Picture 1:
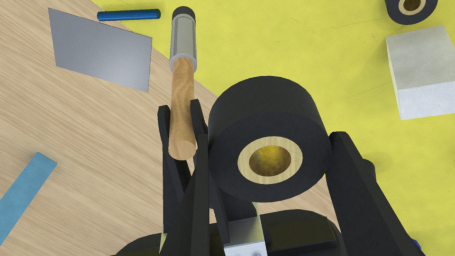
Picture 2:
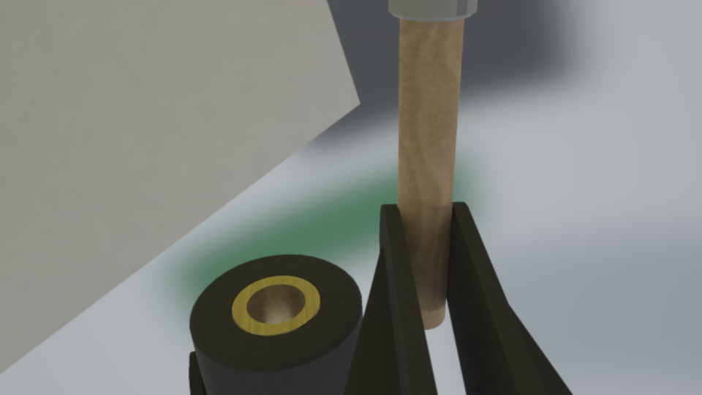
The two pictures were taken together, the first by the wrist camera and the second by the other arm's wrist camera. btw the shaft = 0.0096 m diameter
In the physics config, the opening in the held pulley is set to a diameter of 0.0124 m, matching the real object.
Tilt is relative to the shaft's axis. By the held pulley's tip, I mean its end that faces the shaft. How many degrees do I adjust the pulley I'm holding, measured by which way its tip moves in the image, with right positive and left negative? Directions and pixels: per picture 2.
2°
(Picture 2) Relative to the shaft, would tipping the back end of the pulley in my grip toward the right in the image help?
No
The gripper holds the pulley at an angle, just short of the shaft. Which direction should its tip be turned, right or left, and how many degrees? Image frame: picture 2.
Right, 2 degrees
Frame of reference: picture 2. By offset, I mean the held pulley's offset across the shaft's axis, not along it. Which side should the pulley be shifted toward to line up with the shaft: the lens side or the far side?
the lens side
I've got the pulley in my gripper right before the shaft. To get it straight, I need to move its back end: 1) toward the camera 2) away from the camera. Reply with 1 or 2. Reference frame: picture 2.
1
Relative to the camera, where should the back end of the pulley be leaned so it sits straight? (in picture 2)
Toward the camera
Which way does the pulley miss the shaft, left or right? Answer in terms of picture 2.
left
